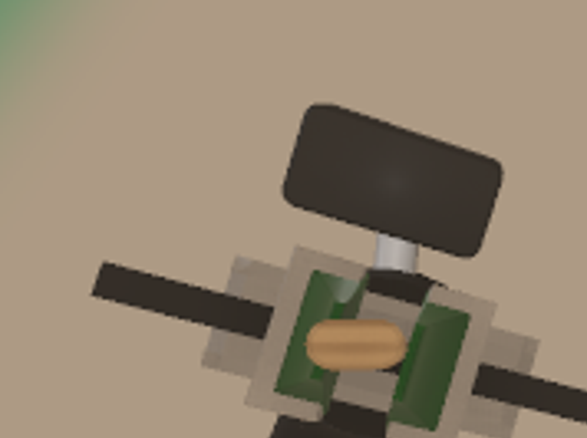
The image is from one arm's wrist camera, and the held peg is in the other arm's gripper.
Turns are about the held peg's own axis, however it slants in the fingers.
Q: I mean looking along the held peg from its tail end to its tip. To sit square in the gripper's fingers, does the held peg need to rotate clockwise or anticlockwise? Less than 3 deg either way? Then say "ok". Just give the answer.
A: Anticlockwise
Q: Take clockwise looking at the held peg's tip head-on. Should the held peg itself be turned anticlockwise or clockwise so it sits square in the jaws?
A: Clockwise
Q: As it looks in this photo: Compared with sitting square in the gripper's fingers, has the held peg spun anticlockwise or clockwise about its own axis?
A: Anticlockwise
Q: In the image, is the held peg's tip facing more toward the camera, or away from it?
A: Toward
